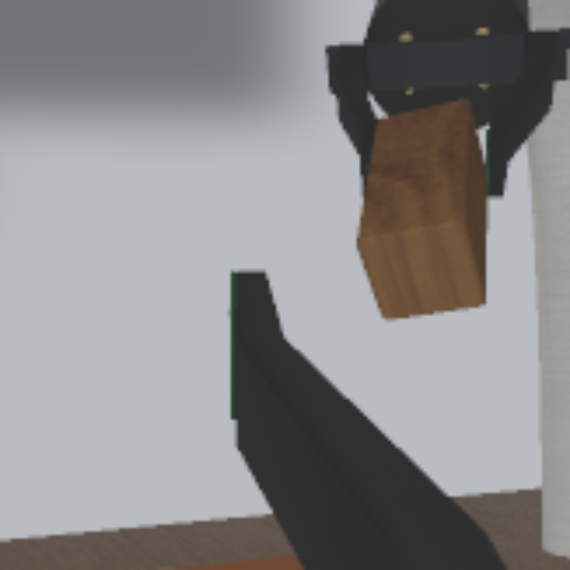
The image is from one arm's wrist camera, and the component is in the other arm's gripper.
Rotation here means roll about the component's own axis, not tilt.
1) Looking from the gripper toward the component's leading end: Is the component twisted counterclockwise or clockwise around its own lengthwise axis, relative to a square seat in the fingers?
Clockwise

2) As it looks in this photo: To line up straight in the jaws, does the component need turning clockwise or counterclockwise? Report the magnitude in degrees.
Clockwise, 10.9°

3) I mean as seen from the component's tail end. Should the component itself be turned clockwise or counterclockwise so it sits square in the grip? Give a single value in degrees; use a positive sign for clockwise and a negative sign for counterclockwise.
-10.9

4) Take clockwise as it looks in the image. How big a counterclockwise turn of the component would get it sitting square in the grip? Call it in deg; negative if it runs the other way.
-10.9

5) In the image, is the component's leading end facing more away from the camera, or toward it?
Toward
